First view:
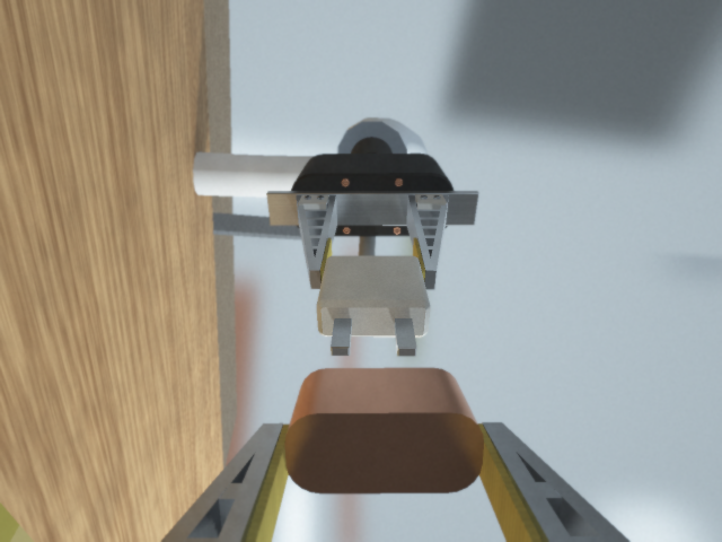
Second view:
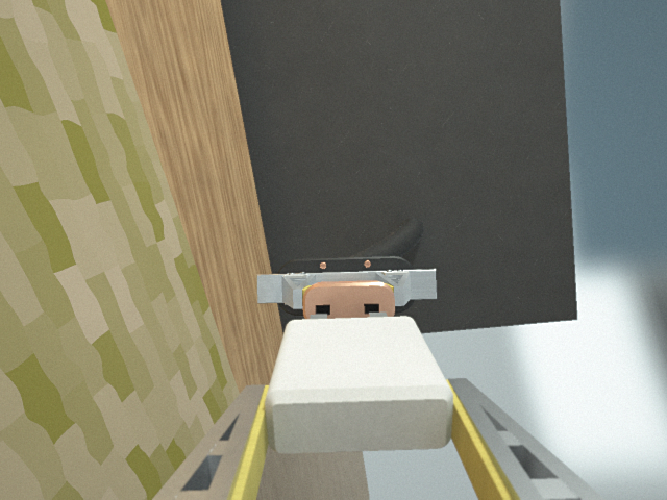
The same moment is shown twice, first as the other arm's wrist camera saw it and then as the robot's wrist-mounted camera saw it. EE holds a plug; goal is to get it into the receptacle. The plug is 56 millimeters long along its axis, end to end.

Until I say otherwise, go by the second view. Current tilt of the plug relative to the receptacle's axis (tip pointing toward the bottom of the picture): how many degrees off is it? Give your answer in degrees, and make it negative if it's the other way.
-16.2
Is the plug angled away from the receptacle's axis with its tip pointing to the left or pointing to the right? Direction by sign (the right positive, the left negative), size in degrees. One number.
-1.7
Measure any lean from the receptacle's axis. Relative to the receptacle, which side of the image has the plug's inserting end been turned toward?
Left
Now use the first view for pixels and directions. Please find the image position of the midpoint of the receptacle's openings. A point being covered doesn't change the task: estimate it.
[376, 392]
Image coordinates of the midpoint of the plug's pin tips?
[373, 352]
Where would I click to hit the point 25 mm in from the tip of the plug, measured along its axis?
[372, 309]
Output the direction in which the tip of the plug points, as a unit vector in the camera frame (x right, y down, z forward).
[-0.02, 0.48, -0.88]
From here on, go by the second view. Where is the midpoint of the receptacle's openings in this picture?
[347, 309]
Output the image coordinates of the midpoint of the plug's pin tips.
[348, 317]
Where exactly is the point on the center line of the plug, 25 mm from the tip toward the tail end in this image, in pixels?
[351, 352]
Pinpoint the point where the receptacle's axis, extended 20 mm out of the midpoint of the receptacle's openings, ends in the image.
[347, 315]
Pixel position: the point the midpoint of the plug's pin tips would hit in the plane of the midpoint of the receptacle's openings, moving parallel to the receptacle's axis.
[347, 309]
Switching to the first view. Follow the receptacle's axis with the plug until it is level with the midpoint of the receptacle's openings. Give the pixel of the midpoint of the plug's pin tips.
[376, 392]
